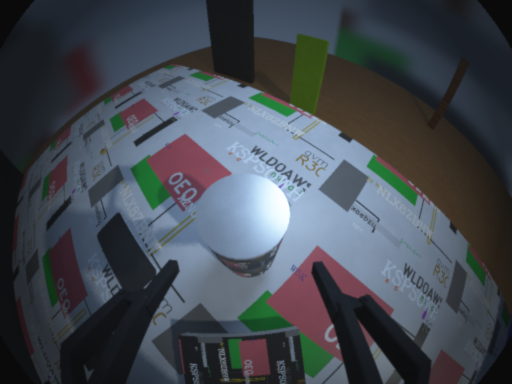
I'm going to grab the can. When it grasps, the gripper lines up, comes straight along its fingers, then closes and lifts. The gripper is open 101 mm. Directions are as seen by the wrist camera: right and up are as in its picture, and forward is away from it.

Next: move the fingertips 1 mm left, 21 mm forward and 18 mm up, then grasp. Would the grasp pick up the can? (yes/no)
yes
